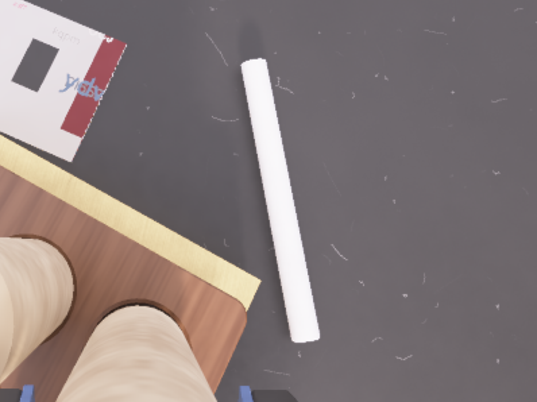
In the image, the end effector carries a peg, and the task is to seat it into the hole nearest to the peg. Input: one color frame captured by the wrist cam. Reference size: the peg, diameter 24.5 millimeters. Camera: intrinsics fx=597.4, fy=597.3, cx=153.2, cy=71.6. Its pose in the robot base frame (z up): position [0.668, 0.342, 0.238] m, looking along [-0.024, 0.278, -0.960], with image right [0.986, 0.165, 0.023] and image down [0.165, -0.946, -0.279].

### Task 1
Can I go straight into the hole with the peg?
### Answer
Yes. It's lined up and straight, so guide it straight in.
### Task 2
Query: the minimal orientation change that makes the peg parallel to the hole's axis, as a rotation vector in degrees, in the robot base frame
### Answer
[0, 0, 0]
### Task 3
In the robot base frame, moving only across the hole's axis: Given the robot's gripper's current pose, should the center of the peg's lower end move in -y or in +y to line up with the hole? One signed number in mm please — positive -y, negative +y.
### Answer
0
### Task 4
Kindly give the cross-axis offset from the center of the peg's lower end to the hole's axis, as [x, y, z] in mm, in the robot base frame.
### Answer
[-0.1, 0.0, 0.0]
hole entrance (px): x=137, y=358
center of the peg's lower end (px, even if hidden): x=137, y=361
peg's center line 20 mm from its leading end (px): x=137, y=379
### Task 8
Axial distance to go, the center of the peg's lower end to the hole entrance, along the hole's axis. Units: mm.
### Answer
Unclear from nearly end-on: probably 1 to 18 mm. A look from the side would help.
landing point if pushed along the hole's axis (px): x=137, y=357
